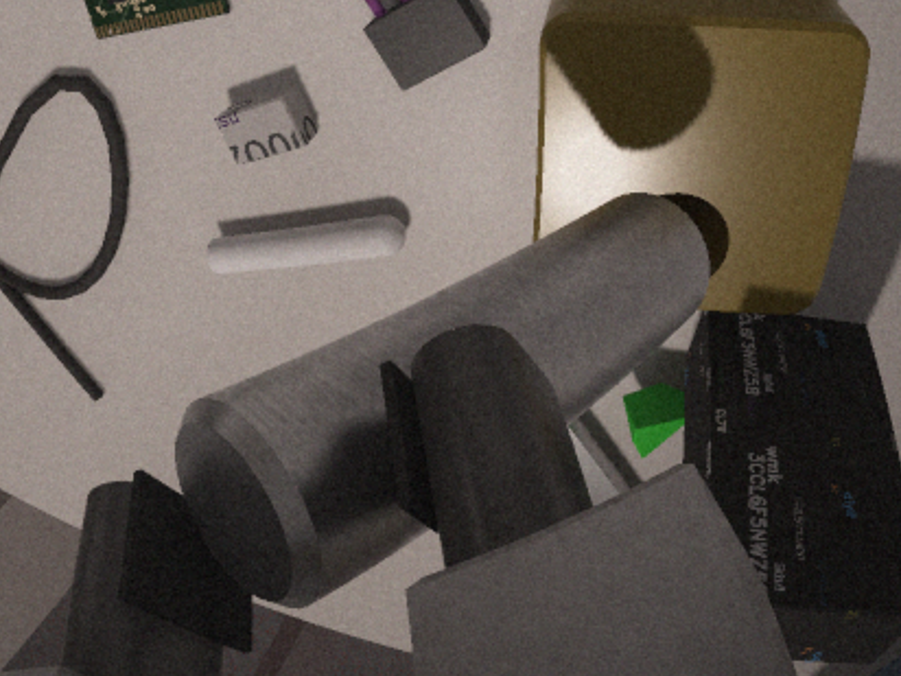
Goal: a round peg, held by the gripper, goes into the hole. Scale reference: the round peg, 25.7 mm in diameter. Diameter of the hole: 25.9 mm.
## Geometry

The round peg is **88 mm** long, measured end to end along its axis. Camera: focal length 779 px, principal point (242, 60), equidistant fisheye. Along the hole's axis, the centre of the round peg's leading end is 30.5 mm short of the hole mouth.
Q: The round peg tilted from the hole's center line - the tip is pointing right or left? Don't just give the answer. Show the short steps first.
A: Tip at (649, 259)
50 mm back along its center line: (471, 381)
If it were straight, that would be at (634, 479)
The difference has a component of 168.9 px left
At about 7.63 px/mm, that's 168.9 / 7.63 = 22.1 mm
Its tail end leans asin(22.1 / 50) = 26° that way, so its tip points right
Answer: right
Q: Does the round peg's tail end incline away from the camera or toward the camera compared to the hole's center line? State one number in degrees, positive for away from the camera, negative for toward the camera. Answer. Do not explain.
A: -14
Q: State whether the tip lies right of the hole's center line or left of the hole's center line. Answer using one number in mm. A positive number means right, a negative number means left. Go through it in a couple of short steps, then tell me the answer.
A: Tip at (649, 259), hole at (672, 244)
Gap along the axis ≈ 30.5 mm
Pushed straight in, it lands at (649, 176)
Its miss has a component of 21.5 px left
Scale that way ≈ 4.52 px/mm
Offset = 21.5 / 4.52 = 4.8 mm
Answer: -4.8
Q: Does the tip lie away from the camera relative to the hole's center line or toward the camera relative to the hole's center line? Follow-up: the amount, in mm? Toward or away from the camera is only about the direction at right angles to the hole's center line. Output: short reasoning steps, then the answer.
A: Tip at (649, 259), hole at (672, 244)
Gap along the axis ≈ 30.5 mm
Pushed straight in, it lands at (649, 176)
Its miss has a component of 69.8 px toward the camera
Scale that way ≈ 4.03 px/mm
Offset = 69.8 / 4.03 = 17.3 mm
Answer: toward, 17.3 mm
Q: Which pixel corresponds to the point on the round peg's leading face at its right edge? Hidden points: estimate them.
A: (703, 266)
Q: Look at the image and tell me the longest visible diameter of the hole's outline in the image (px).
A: 114 px
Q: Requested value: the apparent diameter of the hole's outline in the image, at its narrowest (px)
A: 98 px
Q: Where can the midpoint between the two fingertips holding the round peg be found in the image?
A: (307, 464)
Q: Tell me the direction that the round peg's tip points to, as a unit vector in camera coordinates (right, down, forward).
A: [0.82, -0.14, 0.55]
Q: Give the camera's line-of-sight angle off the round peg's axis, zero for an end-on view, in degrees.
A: 33°
